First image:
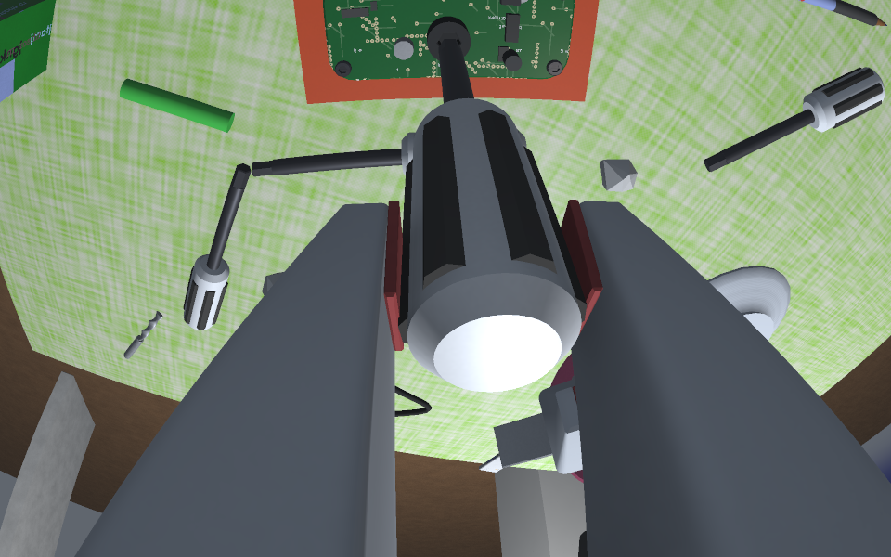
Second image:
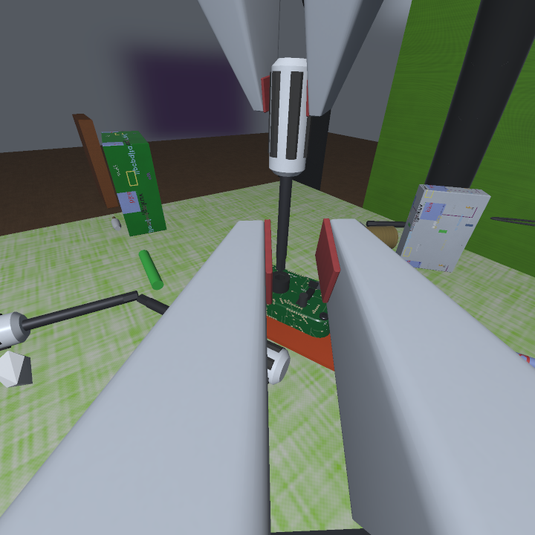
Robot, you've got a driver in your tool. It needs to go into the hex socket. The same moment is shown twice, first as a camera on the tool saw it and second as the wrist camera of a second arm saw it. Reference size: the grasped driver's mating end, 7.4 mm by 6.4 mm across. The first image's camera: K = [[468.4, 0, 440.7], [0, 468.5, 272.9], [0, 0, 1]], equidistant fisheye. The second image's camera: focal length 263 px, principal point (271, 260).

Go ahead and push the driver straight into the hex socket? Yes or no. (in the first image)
Yes. It's lined up and straight, so slide it straight in.
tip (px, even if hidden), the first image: (449, 47)
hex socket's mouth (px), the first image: (449, 42)
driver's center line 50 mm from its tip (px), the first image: (459, 105)
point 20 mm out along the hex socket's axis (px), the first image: (452, 59)
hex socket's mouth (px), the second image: (280, 276)
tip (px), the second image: (280, 268)
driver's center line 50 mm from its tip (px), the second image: (284, 202)
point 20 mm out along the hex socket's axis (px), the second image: (281, 253)
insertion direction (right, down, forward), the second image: [-0.03, 0.83, 0.56]
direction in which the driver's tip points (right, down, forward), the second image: [-0.03, 0.83, 0.56]
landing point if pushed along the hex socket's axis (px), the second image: (279, 276)
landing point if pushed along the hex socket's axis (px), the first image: (448, 42)
